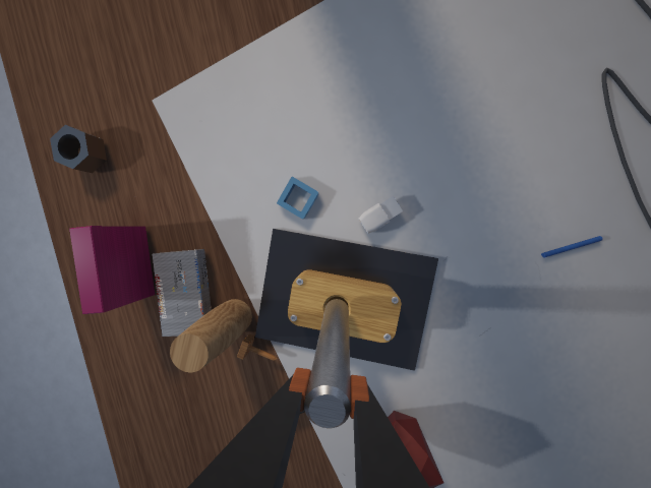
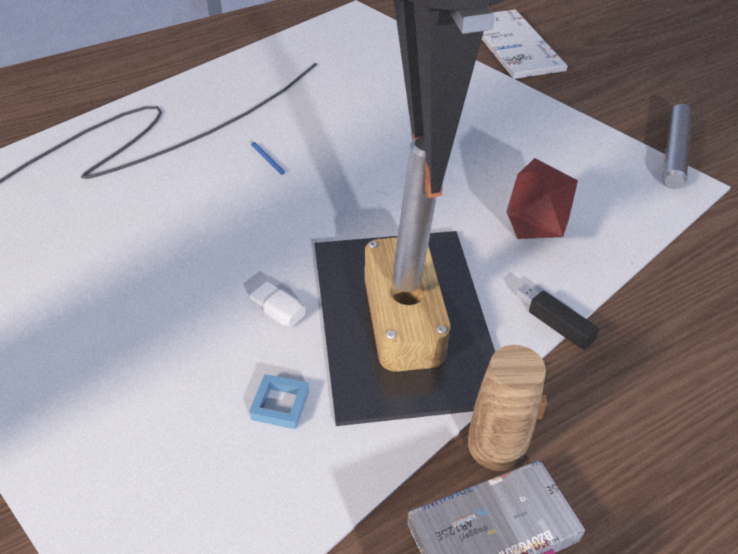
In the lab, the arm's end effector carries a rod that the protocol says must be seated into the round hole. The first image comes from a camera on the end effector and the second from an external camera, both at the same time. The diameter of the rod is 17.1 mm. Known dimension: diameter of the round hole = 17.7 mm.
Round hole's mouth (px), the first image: [337, 308]
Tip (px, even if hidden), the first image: [336, 309]
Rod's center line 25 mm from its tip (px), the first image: [335, 324]
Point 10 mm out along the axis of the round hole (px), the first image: [336, 312]
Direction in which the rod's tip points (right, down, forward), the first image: [0.08, -0.12, 0.99]
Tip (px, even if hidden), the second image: [406, 283]
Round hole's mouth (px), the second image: [408, 291]
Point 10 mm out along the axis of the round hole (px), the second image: [408, 279]
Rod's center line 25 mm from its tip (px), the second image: [411, 252]
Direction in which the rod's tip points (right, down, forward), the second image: [-0.07, 0.70, 0.71]
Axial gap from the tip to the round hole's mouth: 7.2 mm
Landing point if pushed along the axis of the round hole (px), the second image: [405, 292]
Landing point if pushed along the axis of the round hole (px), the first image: [337, 306]
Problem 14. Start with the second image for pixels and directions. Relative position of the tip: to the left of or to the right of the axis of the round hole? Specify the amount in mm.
1.5 mm left
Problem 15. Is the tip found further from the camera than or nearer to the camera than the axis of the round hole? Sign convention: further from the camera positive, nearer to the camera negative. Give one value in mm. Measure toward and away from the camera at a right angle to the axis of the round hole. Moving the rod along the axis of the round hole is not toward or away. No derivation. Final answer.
-0.5
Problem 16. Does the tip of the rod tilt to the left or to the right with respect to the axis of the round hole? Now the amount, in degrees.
3.4 degrees left
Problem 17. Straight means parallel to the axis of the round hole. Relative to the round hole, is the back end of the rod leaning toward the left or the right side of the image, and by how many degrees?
Toward the right side, 3.4 degrees
